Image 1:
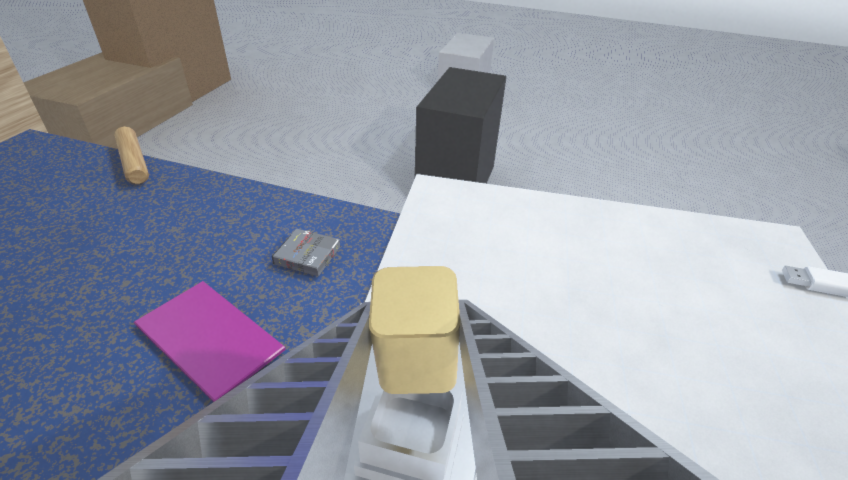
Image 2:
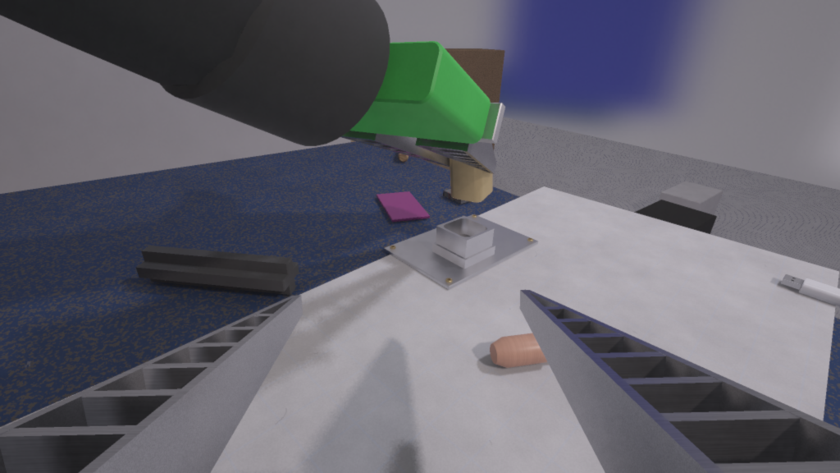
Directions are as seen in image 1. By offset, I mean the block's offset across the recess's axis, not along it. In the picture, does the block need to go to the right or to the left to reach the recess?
It needs to go to the left.
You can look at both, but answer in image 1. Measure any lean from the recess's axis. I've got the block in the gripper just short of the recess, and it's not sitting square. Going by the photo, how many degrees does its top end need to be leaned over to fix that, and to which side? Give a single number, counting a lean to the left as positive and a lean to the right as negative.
-3°
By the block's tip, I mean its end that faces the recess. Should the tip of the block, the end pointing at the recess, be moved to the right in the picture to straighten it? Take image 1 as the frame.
No
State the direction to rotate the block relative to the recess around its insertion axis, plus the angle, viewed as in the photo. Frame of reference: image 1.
clockwise, 15°
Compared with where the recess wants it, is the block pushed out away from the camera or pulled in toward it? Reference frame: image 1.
Pushed out
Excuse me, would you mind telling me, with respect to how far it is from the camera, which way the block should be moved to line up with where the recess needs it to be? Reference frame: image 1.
Nearer the camera
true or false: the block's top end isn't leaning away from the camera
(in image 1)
true
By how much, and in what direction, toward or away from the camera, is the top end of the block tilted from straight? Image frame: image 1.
7° toward the camera
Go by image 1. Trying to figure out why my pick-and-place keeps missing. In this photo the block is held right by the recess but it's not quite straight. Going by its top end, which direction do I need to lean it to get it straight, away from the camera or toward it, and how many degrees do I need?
Away from the camera, 7°
